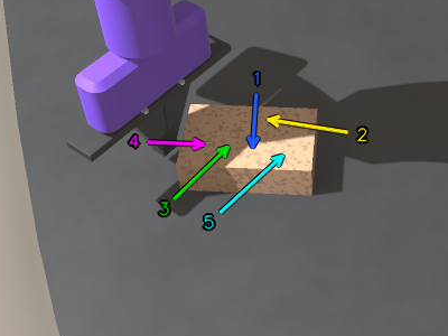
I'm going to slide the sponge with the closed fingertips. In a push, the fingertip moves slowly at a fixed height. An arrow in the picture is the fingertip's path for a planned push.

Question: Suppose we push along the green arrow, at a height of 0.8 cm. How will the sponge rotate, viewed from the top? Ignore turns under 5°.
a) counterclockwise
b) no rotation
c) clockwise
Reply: c
